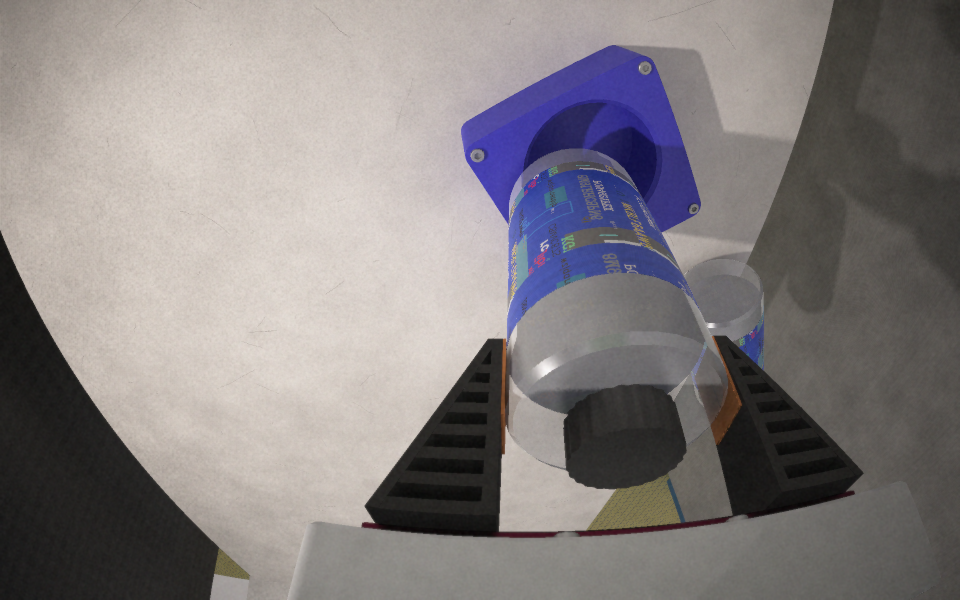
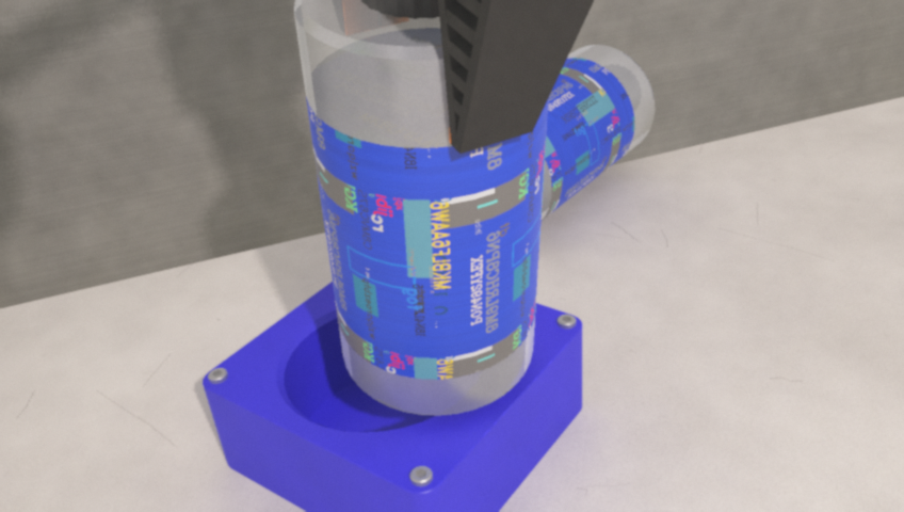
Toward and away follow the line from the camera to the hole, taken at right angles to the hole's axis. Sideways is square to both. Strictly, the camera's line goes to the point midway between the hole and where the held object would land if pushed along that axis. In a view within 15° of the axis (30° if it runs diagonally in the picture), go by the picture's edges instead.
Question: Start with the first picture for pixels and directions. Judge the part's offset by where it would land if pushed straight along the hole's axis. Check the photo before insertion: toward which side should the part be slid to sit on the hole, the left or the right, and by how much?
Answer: The right, 18.0 mm

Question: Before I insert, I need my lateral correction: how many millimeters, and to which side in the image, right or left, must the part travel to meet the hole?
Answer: 18.0 mm, right

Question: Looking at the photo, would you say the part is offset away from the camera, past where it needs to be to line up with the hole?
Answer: Yes

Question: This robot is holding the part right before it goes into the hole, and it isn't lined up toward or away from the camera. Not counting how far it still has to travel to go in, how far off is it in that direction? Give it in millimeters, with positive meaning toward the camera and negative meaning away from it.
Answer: -6.0 mm

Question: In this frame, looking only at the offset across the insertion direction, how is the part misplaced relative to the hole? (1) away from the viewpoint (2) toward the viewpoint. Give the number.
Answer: 1

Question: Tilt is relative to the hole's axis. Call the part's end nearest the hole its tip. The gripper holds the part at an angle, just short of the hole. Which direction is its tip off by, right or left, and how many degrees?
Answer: Right, 6.9 degrees
